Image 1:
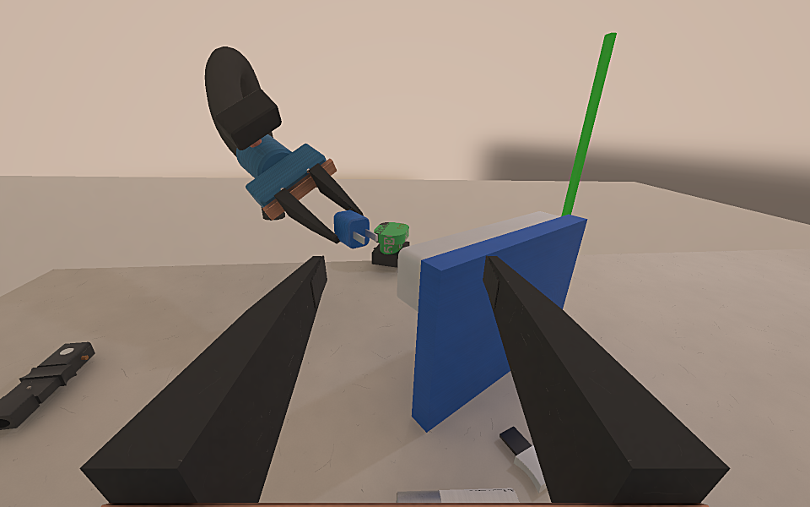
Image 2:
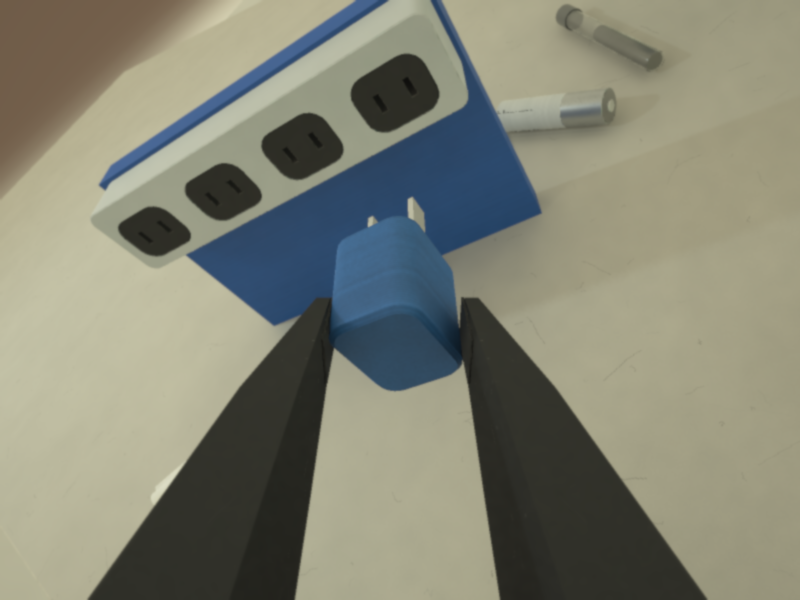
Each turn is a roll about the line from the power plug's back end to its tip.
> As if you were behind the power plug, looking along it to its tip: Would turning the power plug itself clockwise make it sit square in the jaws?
Yes
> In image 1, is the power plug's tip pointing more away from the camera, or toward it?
Toward
